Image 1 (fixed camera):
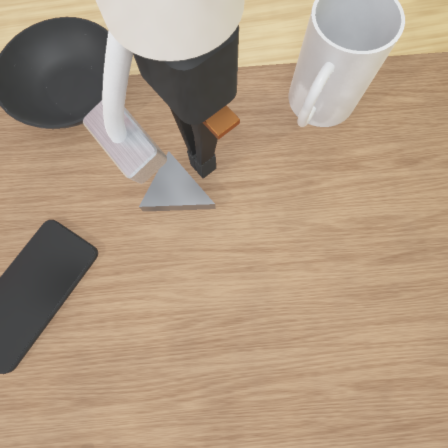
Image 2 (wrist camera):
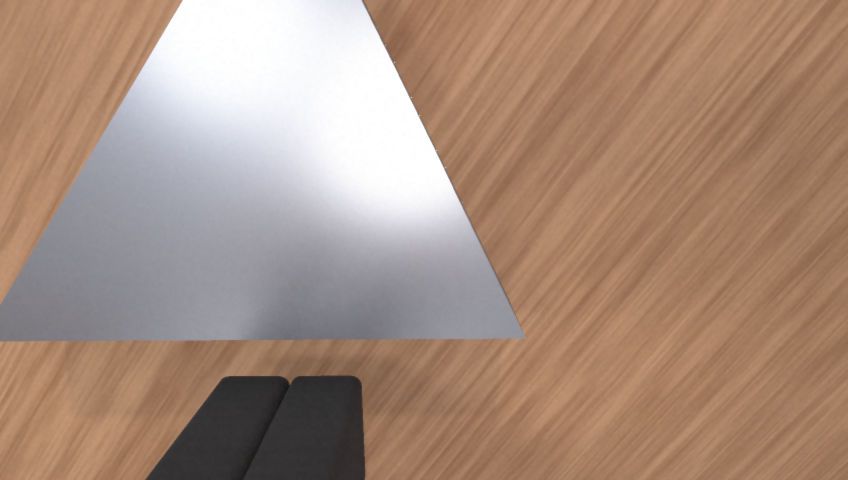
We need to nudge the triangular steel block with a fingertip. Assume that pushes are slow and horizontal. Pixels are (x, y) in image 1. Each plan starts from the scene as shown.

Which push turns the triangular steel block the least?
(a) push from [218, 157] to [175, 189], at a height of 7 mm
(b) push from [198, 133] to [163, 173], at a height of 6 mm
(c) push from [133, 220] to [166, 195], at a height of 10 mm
(a)

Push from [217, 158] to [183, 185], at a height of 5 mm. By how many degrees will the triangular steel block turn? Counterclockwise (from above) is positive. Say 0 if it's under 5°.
0

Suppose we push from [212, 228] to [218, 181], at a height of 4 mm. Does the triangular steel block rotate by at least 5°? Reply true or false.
true

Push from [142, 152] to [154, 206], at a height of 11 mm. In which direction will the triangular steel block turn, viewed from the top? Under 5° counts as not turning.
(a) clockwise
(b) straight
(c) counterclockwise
c

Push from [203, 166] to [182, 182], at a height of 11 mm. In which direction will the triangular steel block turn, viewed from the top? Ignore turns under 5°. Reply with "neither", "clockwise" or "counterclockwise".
neither

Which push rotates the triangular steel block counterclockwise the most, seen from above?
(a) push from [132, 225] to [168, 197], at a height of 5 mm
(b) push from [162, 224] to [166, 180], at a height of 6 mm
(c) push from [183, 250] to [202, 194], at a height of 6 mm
(c)
